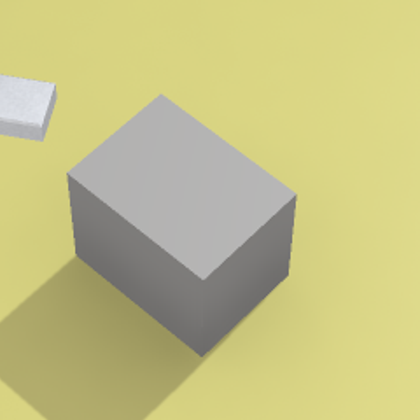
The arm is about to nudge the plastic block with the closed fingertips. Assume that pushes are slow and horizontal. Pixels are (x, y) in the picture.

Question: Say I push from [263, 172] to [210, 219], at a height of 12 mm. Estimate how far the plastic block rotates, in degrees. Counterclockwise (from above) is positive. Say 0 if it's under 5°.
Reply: 0
